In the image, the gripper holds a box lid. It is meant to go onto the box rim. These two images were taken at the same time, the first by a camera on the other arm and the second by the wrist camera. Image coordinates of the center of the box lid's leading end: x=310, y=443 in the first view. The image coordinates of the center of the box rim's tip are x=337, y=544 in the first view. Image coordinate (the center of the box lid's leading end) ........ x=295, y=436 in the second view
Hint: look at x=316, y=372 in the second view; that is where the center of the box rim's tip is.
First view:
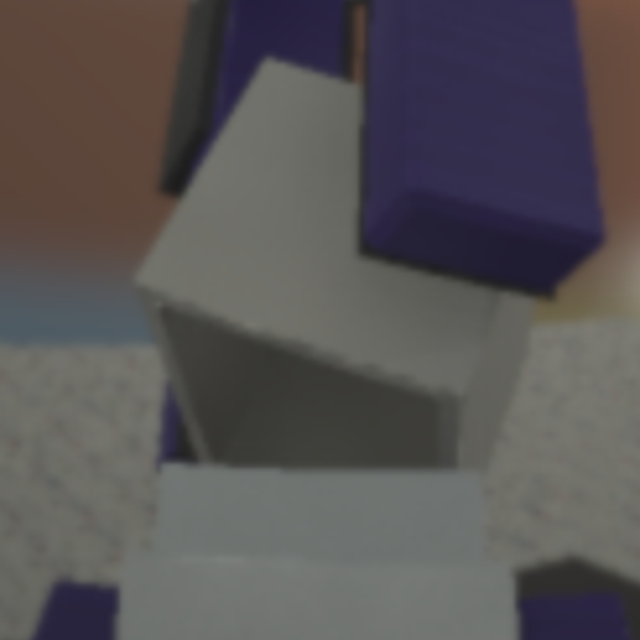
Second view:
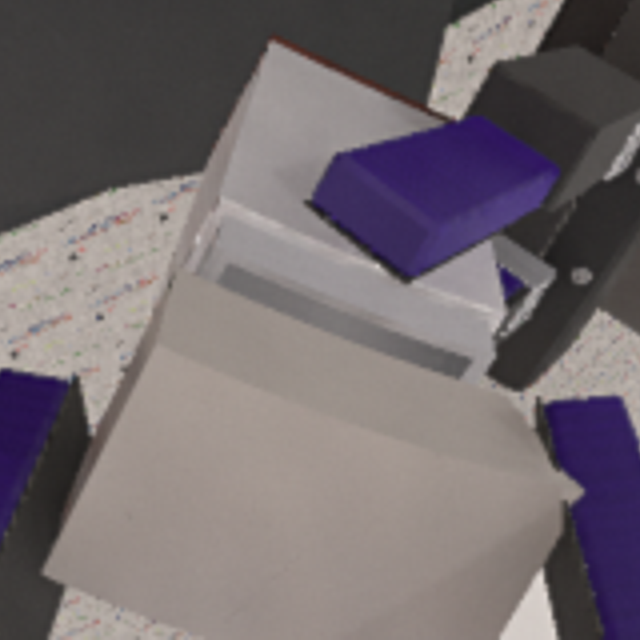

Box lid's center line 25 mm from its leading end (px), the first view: x=385, y=273
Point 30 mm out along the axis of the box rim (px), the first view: x=341, y=311
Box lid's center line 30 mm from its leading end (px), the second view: x=311, y=537
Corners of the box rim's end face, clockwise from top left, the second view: x=215, y=245, x=496, y=356, x=408, y=475, x=144, y=374
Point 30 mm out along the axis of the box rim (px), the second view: x=305, y=509
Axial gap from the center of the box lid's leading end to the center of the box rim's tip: 12.8 mm
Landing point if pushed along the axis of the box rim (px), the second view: x=300, y=383
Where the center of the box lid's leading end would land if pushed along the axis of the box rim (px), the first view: x=308, y=546
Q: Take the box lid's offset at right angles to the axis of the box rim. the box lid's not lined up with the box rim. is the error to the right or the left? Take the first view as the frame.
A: to the left
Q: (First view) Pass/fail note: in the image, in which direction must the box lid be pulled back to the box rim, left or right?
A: Right
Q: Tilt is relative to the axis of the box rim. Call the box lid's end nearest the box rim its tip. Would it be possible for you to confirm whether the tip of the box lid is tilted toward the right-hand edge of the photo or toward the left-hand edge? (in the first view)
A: It is tilted toward the left-hand edge.
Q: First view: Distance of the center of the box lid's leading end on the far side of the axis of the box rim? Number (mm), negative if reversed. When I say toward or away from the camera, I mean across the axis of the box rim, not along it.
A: 1.4
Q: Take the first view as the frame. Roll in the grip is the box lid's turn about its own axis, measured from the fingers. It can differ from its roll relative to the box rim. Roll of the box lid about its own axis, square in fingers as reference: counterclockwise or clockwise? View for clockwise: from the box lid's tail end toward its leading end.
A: Clockwise
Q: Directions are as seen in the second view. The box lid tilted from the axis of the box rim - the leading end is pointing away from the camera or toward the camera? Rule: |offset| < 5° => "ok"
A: Away
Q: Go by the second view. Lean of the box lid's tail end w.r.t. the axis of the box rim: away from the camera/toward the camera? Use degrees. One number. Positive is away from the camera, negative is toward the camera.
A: -19
